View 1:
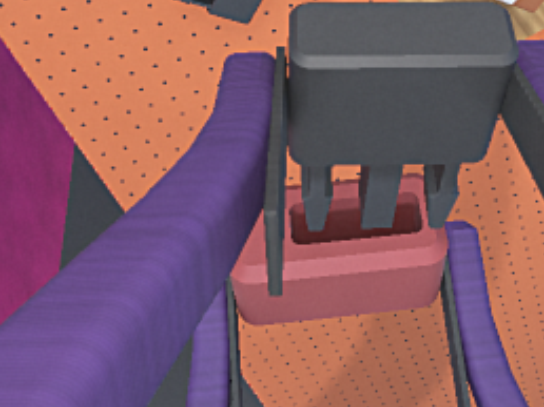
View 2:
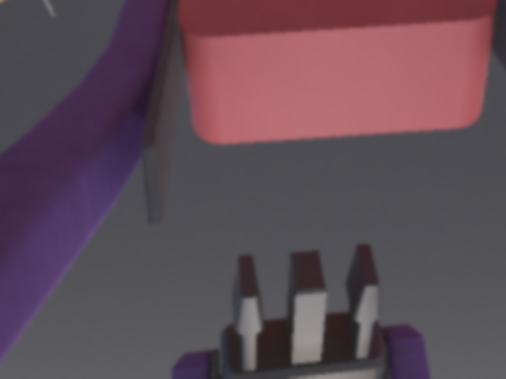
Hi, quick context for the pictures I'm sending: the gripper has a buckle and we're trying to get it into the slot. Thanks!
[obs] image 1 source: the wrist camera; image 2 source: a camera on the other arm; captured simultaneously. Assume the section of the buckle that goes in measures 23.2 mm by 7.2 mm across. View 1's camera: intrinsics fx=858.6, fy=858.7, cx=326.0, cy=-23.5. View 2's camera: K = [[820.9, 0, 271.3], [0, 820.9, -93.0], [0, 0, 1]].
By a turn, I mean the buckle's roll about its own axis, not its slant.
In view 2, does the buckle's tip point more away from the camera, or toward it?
toward
